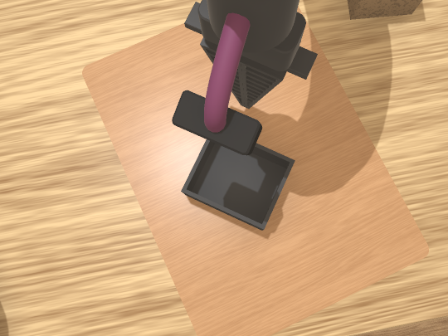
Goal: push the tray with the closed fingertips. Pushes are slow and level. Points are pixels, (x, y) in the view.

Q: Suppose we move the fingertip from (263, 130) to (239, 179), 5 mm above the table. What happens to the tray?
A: It slides along with almost no turn.

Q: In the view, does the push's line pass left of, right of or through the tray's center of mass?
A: Through it

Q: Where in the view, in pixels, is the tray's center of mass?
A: (238, 179)

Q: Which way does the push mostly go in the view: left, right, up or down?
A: down
